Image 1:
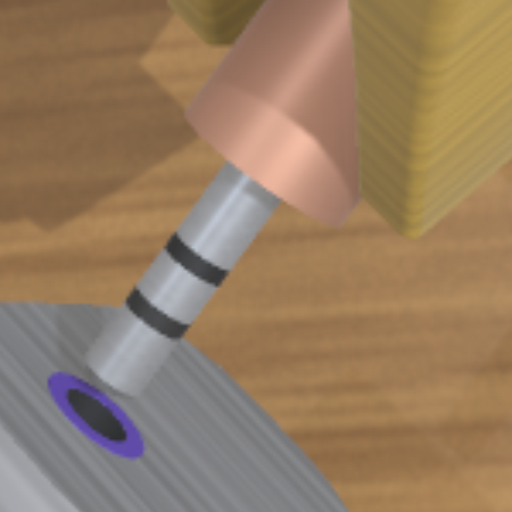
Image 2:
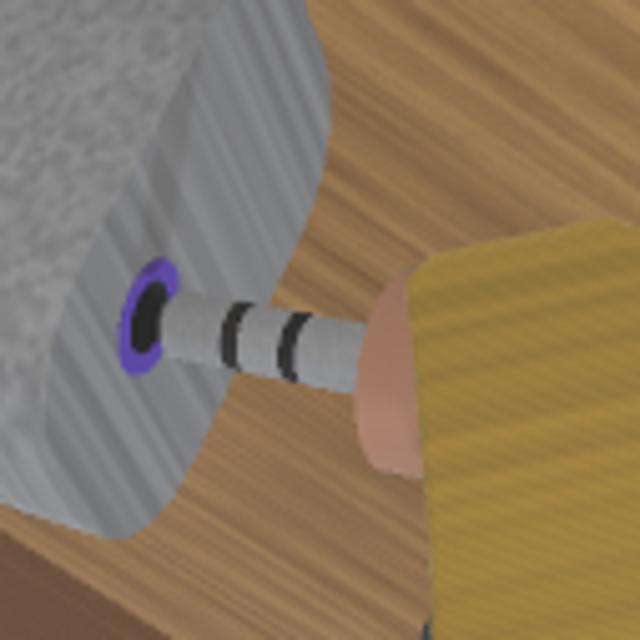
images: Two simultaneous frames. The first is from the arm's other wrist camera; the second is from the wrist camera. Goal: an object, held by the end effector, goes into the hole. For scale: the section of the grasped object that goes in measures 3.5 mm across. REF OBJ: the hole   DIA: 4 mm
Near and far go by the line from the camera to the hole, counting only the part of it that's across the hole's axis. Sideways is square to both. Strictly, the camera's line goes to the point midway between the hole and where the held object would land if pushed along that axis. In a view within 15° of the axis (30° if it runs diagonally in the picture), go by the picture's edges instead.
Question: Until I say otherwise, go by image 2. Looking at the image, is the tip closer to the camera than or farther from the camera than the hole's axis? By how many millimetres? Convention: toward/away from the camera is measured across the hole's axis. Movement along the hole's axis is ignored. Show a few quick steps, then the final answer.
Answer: Image 2: tip at (170, 321), hole at (148, 316)
Image 1: tip at (106, 383), hole at (96, 415)
Let g be the gap along the axis, d the offset away from image 2's camera, and s the offset downward in image 2
s ≈ 0.0 mm
In image 2 it looks 1.2 mm out along the axis: 0.89 g + 0.46 d = 1.2
In image 1 it looks -0.7 mm across the axis (right is positive): 1.0 d + 0.08 s = -0.7
Solving: g = 1.7 mm, d = -0.7 mm
So: 0.7 mm closer
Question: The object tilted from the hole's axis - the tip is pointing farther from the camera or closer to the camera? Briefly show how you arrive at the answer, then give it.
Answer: If it were straight, the object would be seen about 63° from end-on
It's seen about 59° from end-on
Its rear end leans 63 - 59 = 4° closer to the camera, so its tip points farther from the camera
So: Farther
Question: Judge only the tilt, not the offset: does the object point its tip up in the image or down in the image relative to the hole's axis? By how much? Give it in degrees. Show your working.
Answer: Tip at (170, 321)
10 mm back along its center line: (333, 354)
If it were straight, that would be at (335, 369)
The difference has a component of 14.0 px up in the image
At about 20.21 px/mm, that's 14.0 / 20.21 = 0.7 mm
Its rear end leans asin(0.7 / 10) = 4° that way, so its tip points down in the image
So: 4 degrees down
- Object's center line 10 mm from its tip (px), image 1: (218, 230)
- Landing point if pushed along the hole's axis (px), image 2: (143, 314)
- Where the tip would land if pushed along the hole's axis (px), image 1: (86, 406)
